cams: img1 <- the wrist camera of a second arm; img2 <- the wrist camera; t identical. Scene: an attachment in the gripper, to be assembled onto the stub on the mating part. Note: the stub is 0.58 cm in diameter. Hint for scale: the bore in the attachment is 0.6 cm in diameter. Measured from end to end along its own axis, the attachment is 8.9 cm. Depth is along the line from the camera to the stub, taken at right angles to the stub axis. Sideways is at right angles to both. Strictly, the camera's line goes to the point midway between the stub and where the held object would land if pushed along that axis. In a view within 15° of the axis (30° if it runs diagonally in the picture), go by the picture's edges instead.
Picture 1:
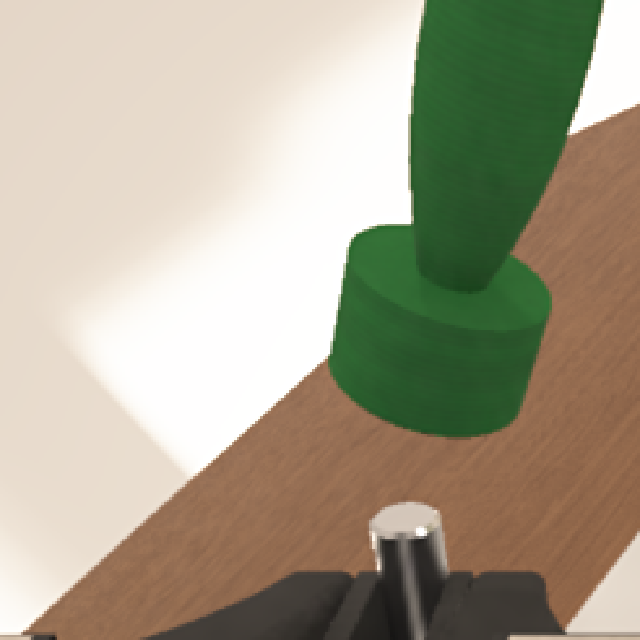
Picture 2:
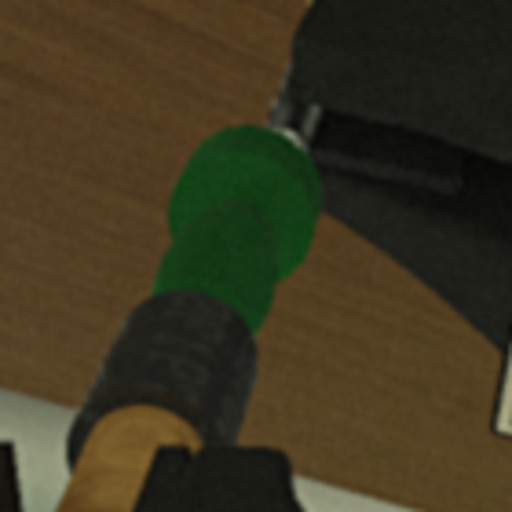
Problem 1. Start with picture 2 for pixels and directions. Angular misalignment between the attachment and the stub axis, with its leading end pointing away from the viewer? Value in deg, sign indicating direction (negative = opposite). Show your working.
If it were straight, the attachment would be seen about 41° from end-on
It's seen about 21° from end-on
Its back end leans 41 - 21 = 20° toward the viewer, so its leading end points away from the viewer
=> 20

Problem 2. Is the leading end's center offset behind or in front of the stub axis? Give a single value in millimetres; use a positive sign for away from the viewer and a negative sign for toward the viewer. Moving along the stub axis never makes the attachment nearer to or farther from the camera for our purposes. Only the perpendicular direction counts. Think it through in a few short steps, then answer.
Picture 2: leading end at [252, 192], stub at [281, 151]
Picture 1: leading end at [427, 382], stub at [404, 517]
Let g be the gap along the axis, d the offset away from picture 2's camera, and s the offset to the right in picture 2
s ≈ -1.3 mm
In picture 2 it looks 5.1 mm out along the axis: 0.64 g + 0.77 d = 5.1
In picture 1 it looks 3.3 mm across the axis (right is positive): -0.85 d - 0.52 s = 3.3
Solving: g = 11.7 mm, d = -3.1 mm
=> -3.1
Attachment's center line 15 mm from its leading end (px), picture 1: [470, 199]
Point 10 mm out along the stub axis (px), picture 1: [386, 405]
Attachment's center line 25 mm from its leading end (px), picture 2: [217, 281]
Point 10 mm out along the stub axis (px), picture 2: [259, 207]
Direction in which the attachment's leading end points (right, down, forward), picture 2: [0.01, -0.49, 0.87]
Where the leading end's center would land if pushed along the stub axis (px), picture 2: [278, 127]
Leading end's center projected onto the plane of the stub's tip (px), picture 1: [445, 514]
